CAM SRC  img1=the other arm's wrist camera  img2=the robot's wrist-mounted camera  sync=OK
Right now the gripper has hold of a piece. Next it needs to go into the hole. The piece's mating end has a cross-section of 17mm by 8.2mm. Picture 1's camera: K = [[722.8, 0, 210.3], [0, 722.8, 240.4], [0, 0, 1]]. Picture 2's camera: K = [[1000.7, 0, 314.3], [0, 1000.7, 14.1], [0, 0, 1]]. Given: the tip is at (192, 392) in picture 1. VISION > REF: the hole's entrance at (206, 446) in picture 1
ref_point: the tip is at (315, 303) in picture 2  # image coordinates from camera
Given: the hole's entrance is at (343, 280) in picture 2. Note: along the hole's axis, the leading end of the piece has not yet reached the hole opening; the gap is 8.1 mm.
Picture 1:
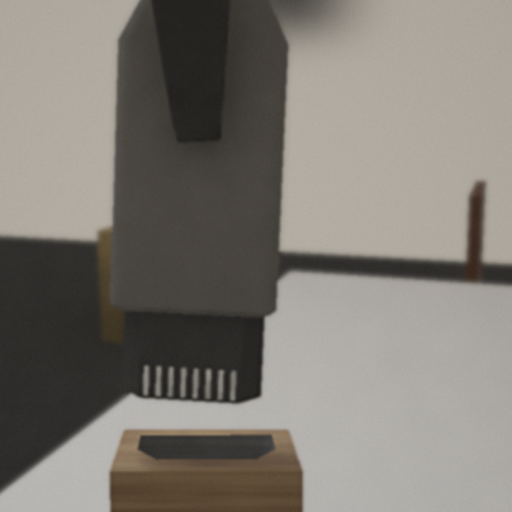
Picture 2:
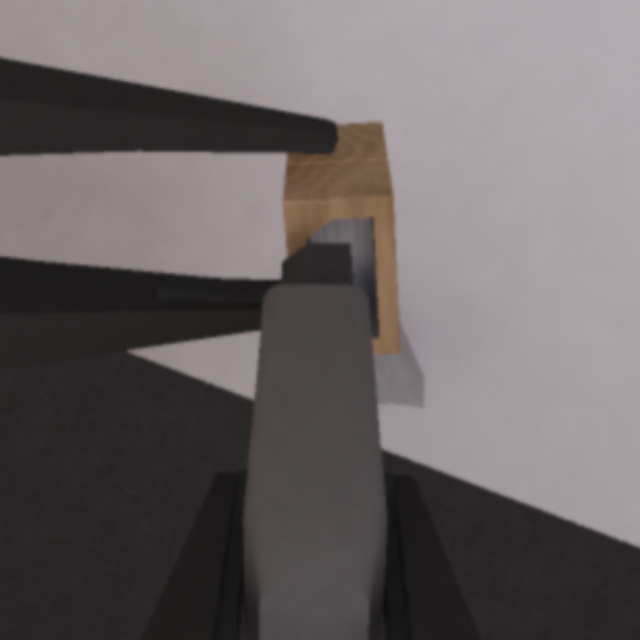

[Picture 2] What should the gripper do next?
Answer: Swing the piece's rear end 2.3° toward the viewer, pivoting on its tip. Roll it 4.4° anticlockwise, as seen from its rear end. Move the piece 3 mm to the right and 2 mm away from the viewer. Then slide it straight in.
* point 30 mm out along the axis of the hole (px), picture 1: (206, 212)
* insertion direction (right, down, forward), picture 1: [0.00, 1.00, 0.07]
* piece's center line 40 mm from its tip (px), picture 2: (314, 577)
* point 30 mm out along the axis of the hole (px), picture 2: (348, 434)
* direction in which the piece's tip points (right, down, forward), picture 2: [0.00, -0.30, 0.95]
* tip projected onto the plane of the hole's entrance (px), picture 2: (316, 269)
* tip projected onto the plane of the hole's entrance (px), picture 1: (192, 456)
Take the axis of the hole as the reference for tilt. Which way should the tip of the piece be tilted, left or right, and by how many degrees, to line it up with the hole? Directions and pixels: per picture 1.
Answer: Right, 2.3 degrees
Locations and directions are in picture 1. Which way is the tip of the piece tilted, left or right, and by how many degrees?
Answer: Left, 2.3 degrees
